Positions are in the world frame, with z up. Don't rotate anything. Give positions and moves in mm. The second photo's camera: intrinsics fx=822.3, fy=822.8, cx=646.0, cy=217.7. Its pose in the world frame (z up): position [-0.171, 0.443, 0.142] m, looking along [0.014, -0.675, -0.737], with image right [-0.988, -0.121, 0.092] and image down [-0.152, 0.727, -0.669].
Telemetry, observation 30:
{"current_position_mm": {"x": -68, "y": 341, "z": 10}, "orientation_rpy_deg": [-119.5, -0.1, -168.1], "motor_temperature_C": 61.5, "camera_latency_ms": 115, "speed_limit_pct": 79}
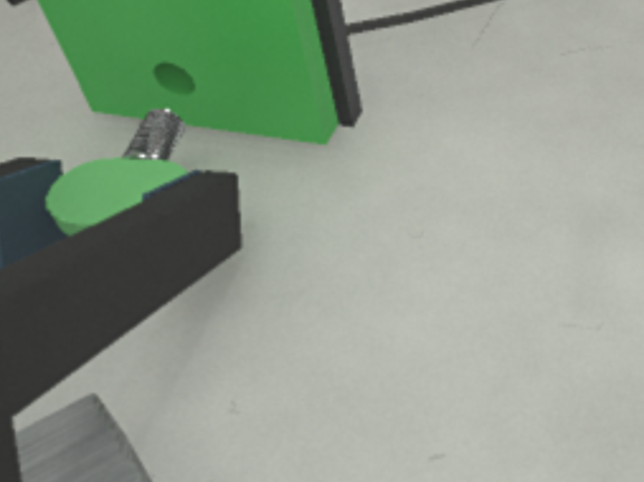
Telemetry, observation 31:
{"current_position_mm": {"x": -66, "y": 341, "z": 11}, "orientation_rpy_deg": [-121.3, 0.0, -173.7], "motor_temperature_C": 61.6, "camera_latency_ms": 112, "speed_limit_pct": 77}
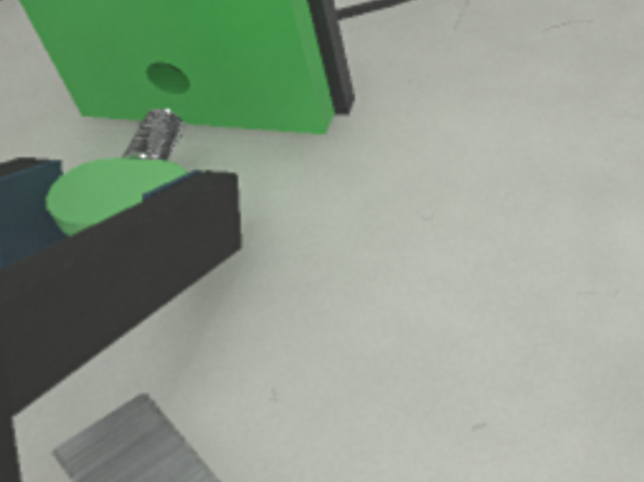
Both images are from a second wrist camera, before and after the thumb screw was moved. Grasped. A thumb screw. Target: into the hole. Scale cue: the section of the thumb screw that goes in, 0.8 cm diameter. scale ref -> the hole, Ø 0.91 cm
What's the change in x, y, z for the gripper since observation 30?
{"x": 2, "y": 0, "z": 1}
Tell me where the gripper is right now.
{"x": -66, "y": 341, "z": 11}
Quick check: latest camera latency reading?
112 ms
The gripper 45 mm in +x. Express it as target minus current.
{"x": 45, "y": 0, "z": 0}
